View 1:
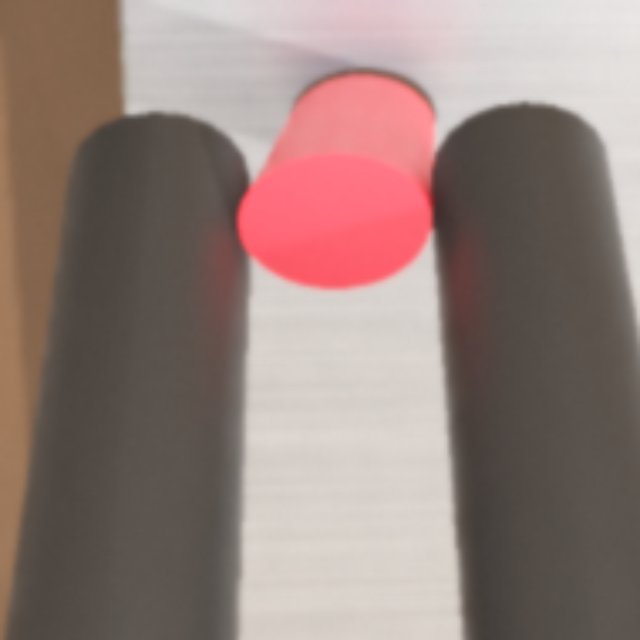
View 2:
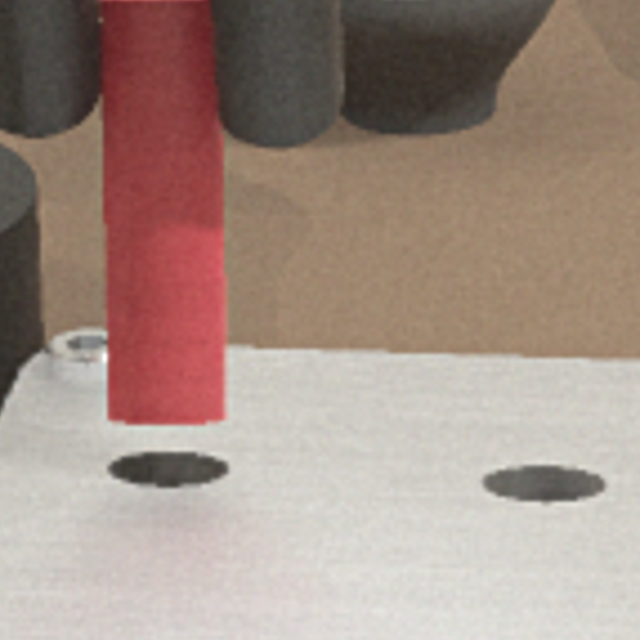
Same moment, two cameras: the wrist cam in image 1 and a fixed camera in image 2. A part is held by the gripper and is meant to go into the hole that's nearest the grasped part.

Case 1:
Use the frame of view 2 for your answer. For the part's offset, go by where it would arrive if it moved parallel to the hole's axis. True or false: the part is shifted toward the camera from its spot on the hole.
False

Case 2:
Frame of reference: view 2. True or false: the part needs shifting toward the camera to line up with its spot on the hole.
True

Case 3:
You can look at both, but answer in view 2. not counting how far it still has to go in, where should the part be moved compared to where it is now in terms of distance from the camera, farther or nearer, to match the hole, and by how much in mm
nearer, 0.8 mm

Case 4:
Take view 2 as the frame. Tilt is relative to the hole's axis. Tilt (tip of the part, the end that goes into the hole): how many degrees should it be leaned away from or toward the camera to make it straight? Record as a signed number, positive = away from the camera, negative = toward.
13°

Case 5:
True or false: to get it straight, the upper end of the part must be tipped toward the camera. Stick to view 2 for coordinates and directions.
True

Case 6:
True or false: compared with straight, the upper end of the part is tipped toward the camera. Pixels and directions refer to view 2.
False
